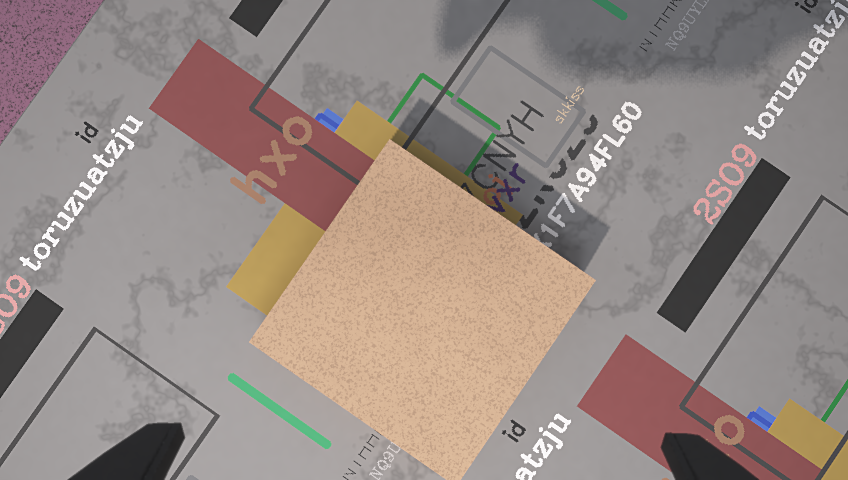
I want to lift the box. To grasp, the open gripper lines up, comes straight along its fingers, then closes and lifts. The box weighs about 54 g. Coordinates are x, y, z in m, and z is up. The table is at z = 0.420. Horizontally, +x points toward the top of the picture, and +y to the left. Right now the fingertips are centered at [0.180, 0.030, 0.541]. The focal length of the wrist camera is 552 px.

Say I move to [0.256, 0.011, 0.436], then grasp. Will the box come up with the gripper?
No

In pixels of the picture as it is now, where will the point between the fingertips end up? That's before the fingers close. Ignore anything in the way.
[470, 166]

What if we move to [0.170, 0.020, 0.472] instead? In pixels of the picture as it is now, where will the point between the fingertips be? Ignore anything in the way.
[454, 400]

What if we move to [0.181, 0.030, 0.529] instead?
[422, 415]
